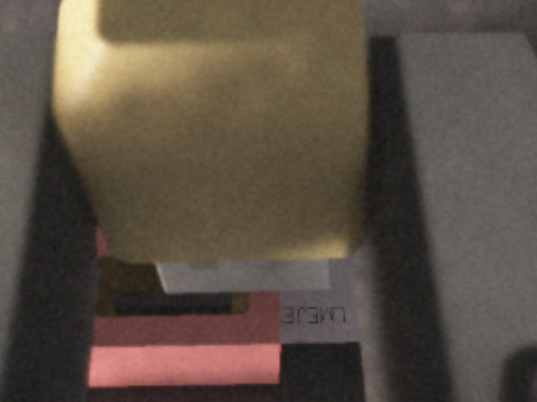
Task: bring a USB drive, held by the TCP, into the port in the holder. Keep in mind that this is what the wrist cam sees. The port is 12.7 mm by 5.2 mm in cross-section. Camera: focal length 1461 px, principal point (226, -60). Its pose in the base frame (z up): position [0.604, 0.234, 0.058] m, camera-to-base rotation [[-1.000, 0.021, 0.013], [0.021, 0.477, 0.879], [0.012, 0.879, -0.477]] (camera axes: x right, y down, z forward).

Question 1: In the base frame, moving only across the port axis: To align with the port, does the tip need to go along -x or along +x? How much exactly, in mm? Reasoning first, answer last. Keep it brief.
Move right ≈ -6.3 mm, along [-1.00, 0.00, 0.01]
Move toward the bottom of the picture ≈ -2.3 mm, along [0.01, 0.00, 1.00]
x: -6.3 × -1.0 + -2.3 × 0.01 = 6.3 mm
Answer: +x, 6.3 mm
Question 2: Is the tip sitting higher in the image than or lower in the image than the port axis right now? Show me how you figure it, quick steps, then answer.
Tip at (247, 262), port at (171, 284)
Gap along the axis ≈ 14.2 mm
Pushed straight in, it lands at (249, 311)
Its miss has a component of 28.0 px toward the bottom of the picture
Scale that way ≈ 12.17 px/mm
Offset = 28.0 / 12.17 = 2.3 mm
Answer: Lower
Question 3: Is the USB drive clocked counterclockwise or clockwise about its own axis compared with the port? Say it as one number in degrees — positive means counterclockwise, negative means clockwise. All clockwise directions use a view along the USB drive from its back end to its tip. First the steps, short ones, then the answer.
Across its tip, its midline runs from (165, 264) to (330, 260)
Matched to the port, that would run from (165, 265) to (330, 259)
So it's rolled about 1° clockwise
Answer: -1
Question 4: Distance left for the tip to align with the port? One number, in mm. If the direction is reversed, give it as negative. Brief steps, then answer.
Tip at (247, 262), port at (171, 284)
Gap along the axis ≈ 14.2 mm
Pushed straight in, it lands at (249, 311)
Its miss has a component of 77.5 px right
Scale that way ≈ 12.21 px/mm
Offset = 77.5 / 12.21 = 6.3 mm
Answer: 6.3
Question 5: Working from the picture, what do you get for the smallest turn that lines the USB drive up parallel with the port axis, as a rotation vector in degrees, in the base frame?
[-5, 0, -3]
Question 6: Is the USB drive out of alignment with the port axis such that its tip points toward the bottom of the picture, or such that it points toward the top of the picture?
Down
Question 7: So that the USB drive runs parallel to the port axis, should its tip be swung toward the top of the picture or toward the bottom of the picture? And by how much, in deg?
Up, 5°
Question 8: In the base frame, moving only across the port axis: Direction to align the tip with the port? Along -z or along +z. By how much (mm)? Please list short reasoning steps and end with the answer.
Move right ≈ -6.3 mm, along [-1.00, 0.00, 0.01]
Move toward the bottom of the picture ≈ -2.3 mm, along [0.01, 0.00, 1.00]
z: -6.3 × 0.01 + -2.3 × 1.0 = -2.4 mm
Answer: -z, 2.4 mm
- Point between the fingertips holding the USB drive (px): (226, 161)
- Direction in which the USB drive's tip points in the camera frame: [0.08, 0.54, 0.84]
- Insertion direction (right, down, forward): [0.02, 0.48, 0.88]
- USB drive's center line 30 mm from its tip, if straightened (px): (242, 107)
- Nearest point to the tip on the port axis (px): (161, 232)
